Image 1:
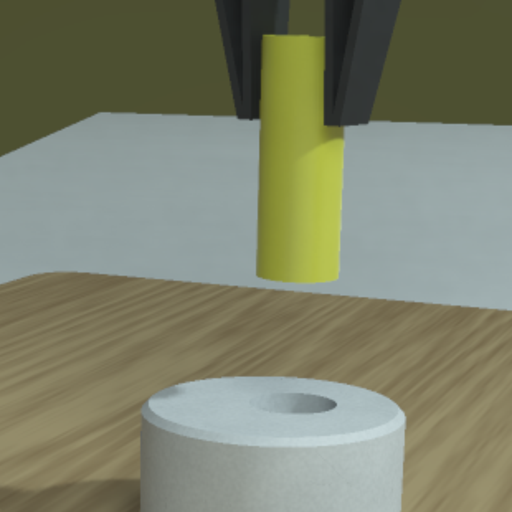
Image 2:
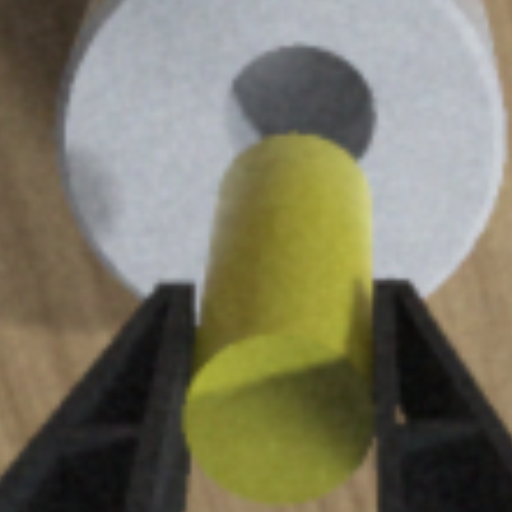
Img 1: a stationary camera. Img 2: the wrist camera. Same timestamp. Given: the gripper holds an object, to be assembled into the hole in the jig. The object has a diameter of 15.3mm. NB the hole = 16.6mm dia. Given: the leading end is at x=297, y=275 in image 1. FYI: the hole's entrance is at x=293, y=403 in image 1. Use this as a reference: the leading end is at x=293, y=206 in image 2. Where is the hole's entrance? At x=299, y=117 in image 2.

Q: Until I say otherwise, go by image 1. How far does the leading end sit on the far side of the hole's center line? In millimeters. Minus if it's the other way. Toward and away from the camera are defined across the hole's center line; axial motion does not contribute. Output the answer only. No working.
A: 0.0
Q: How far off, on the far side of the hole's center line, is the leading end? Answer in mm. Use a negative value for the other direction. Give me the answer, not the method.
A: 0.0
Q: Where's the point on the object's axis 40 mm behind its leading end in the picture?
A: x=304, y=53
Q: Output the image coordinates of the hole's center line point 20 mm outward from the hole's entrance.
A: x=296, y=298
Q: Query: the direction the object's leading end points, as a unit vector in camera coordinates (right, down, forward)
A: [-0.03, 0.97, 0.24]
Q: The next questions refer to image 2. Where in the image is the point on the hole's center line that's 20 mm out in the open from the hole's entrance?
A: x=295, y=189
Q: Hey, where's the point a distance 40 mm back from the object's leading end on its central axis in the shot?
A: x=280, y=402
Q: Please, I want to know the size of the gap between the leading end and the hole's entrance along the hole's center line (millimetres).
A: 24.1 mm
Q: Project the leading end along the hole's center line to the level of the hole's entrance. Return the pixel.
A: x=299, y=117
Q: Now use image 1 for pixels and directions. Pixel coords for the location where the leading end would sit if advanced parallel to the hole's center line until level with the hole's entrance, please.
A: x=292, y=403
